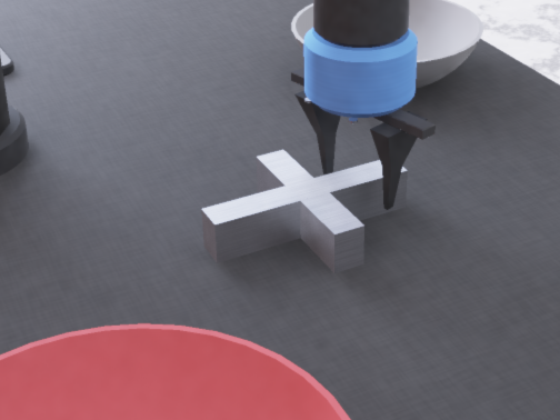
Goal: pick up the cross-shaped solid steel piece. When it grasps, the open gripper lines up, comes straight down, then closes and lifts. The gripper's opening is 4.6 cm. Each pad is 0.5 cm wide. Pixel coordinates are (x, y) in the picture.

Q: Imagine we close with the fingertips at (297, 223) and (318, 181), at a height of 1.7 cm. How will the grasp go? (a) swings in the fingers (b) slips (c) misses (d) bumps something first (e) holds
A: e
